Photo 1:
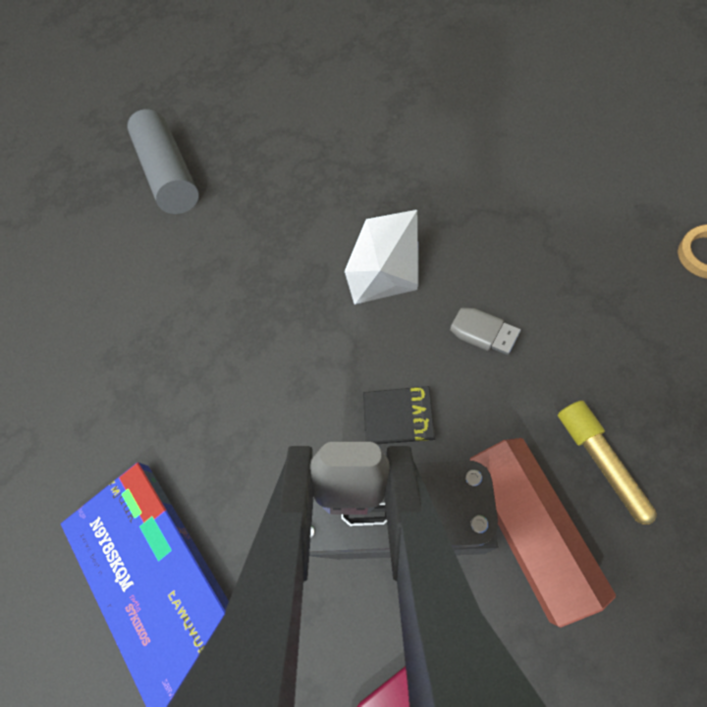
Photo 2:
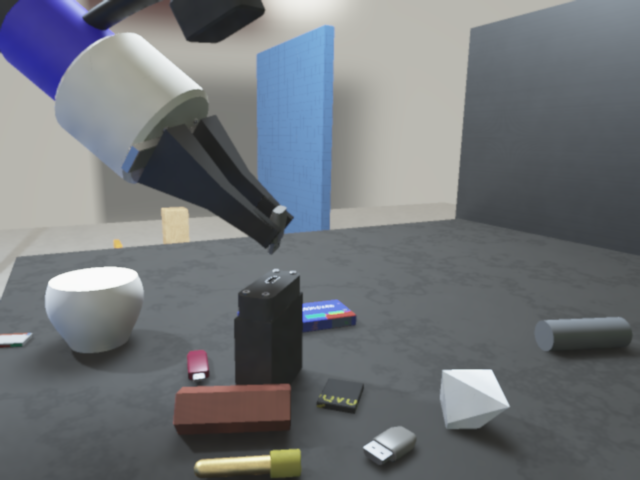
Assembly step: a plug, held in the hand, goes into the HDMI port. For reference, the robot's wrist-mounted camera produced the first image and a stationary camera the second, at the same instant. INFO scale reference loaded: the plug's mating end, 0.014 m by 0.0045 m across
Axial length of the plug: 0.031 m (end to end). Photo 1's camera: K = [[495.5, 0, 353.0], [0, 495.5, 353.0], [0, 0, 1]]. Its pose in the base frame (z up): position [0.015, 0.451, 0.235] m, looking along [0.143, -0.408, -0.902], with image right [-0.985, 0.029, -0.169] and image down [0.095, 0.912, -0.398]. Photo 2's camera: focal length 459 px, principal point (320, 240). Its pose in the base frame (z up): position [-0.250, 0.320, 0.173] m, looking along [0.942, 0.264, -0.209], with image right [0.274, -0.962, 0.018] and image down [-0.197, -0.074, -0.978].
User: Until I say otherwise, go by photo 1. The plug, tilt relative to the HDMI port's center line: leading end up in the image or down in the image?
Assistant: down

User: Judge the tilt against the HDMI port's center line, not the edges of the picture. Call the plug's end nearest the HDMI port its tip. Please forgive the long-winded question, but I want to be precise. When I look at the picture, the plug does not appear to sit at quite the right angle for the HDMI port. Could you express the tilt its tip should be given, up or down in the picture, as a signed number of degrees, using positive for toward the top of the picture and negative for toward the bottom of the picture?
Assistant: +14°

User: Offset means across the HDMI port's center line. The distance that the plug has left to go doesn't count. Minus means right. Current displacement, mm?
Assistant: 1.8 mm

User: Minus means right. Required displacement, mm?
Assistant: -1.8 mm

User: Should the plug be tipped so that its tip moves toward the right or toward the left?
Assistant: Its tip should move toward the right.

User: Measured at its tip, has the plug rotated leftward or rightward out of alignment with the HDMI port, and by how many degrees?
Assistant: Leftward, 11°

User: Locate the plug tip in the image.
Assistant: (348, 506)

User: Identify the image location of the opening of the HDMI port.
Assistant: (366, 514)

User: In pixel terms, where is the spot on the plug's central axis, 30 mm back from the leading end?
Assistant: (350, 456)

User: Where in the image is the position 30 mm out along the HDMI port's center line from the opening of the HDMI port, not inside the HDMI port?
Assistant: (349, 502)

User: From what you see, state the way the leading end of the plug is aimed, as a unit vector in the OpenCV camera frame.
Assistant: [-0.02, 0.61, 0.79]

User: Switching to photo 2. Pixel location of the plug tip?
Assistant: (272, 249)

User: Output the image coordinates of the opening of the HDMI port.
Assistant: (272, 279)

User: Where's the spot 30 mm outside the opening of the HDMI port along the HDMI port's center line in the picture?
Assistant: (271, 237)

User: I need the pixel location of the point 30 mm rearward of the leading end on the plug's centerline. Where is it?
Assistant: (279, 210)

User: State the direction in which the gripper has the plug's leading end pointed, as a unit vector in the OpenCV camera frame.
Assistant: [-0.19, 0.87, 0.44]

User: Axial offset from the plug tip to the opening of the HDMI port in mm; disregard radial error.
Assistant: 20.9 mm

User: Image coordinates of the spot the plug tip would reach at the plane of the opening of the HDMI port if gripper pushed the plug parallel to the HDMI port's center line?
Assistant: (273, 279)

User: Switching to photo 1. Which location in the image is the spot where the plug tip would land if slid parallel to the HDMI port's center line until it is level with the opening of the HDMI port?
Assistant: (360, 514)
